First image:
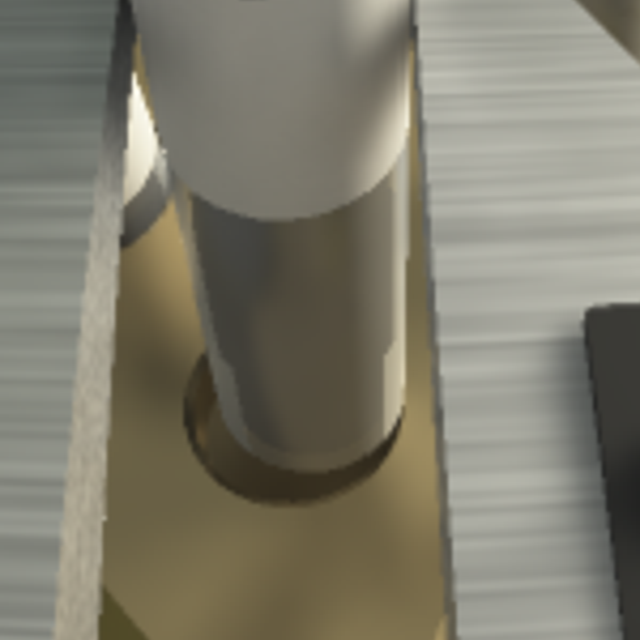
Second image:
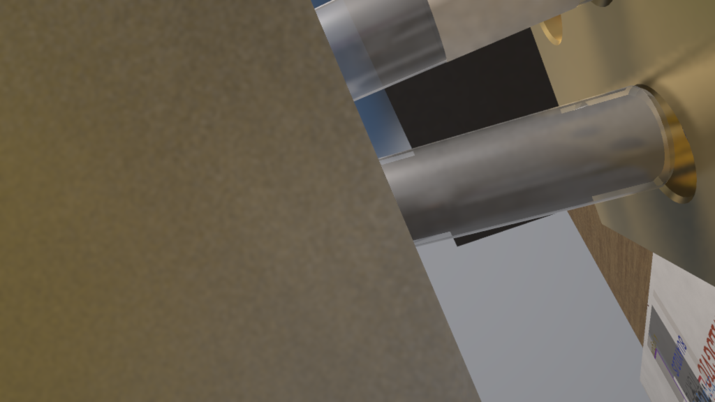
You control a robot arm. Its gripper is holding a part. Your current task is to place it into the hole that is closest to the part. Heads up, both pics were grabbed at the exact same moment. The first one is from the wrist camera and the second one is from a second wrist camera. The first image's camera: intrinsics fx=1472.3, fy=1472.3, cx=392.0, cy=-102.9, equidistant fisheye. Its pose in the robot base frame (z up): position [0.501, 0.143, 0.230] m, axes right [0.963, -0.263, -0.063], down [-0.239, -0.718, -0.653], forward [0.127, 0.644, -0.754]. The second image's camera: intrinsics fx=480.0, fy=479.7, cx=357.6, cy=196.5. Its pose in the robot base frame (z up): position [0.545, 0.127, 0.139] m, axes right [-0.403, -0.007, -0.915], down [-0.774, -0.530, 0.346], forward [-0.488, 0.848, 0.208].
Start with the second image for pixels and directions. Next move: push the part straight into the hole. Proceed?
No. Swing the part's rear end 5° toward the bottom of the picture, pivoting on its tip. Shift the part 2 mm toward the bottom of the picture and 1 mm to the far side. Then slide it straight in.
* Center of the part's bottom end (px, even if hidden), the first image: [311, 392]
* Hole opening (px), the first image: [292, 403]
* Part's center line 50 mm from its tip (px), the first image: [274, 19]
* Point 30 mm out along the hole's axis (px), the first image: [239, 246]
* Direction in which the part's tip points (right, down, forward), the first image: [0.00, 0.70, 0.71]
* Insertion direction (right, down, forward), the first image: [0.06, 0.65, 0.75]
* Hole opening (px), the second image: [658, 144]
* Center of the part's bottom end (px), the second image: [650, 135]
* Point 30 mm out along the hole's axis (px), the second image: [466, 211]
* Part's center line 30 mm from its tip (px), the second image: [452, 187]
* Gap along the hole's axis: 1 mm
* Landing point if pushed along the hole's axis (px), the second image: [655, 133]
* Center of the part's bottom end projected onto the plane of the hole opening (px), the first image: [312, 395]
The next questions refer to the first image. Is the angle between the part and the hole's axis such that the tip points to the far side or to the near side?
Near side
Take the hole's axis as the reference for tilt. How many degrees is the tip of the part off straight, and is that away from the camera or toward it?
3°, toward the camera
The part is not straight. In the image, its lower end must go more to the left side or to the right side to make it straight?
right
